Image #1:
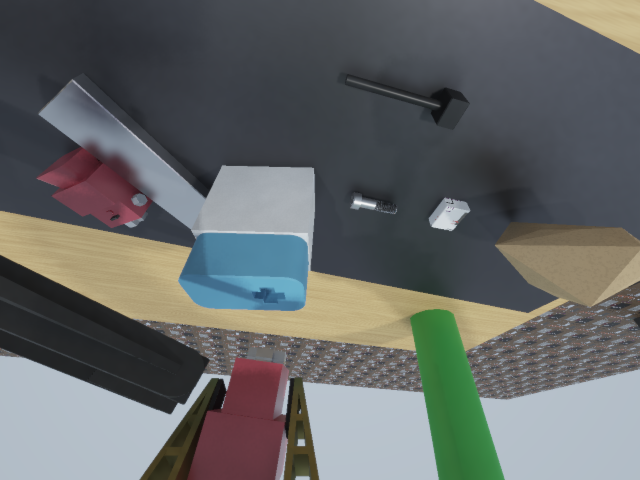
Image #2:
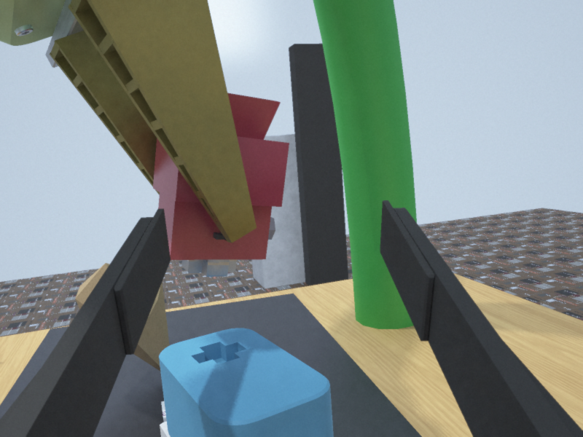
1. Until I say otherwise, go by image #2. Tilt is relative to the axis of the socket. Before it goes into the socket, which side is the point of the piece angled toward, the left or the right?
It's angled toward the left.
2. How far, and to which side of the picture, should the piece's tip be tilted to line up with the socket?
11° to the right
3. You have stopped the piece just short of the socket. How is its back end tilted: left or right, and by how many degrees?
Right, 11°
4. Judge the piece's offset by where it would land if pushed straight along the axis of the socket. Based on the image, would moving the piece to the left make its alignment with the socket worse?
Yes
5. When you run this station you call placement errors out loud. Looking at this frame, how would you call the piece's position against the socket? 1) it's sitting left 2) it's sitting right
1
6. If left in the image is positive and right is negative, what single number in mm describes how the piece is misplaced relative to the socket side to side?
+0.7 mm
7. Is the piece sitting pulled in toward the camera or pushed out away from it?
Pushed out away from the camera, 4.3 mm.
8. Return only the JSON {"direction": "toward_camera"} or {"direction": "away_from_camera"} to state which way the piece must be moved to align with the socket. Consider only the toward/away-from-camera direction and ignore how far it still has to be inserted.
{"direction": "toward_camera"}
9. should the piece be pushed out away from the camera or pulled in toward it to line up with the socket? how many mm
pulled in toward the camera, 4.3 mm
